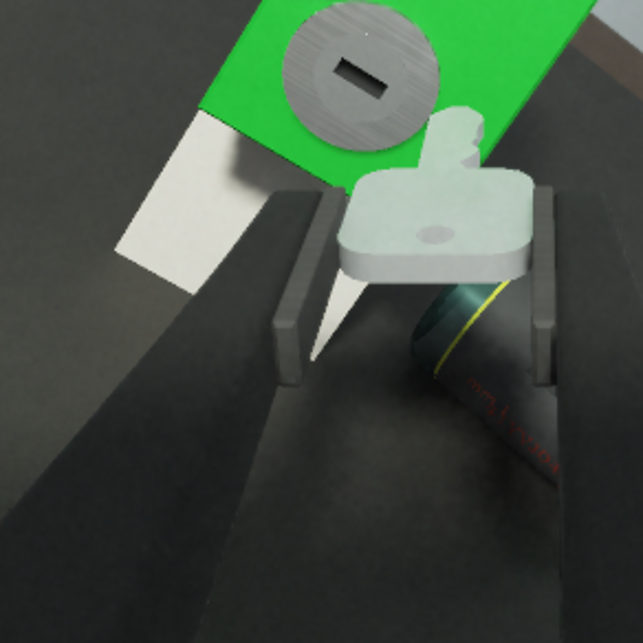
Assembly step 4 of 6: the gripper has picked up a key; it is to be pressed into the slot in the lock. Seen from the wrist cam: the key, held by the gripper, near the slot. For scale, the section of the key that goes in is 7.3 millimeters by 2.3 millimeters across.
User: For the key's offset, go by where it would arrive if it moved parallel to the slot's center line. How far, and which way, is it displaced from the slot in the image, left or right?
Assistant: 14.4 mm right
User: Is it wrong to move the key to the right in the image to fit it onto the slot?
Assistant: Yes
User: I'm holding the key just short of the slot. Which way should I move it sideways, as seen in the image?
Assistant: Left.
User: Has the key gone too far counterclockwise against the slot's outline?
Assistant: Yes
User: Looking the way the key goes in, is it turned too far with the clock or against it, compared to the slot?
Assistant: Against it
